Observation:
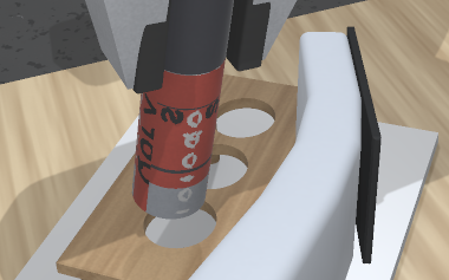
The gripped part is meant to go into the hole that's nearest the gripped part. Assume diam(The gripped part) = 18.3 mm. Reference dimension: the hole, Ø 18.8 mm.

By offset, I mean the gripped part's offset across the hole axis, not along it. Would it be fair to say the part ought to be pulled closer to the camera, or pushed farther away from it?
pushed
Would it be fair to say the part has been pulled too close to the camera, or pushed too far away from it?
pulled
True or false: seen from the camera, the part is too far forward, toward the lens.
True
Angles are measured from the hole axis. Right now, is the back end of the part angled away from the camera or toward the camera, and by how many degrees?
Toward the camera, 3 degrees
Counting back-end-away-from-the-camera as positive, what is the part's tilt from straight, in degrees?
-3 degrees
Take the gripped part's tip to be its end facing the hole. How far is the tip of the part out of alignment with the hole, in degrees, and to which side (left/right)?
11 degrees, left
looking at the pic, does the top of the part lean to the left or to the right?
right
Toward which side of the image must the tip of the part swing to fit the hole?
Right
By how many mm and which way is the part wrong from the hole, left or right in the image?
1.9 mm left
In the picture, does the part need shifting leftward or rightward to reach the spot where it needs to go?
It needs shifting rightward.
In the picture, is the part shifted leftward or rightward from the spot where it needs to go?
It's shifted leftward.
